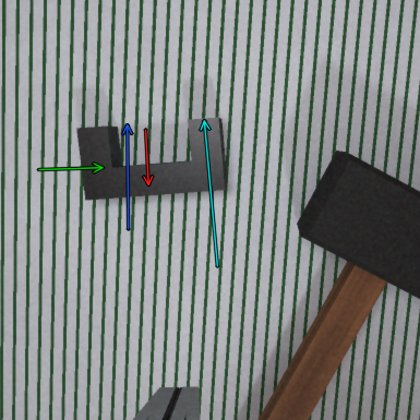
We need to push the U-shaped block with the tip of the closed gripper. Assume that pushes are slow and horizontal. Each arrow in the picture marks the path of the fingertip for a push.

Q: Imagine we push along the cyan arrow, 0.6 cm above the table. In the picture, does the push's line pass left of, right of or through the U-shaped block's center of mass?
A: Right of it

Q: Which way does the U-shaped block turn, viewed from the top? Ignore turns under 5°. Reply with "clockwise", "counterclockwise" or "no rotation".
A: counterclockwise
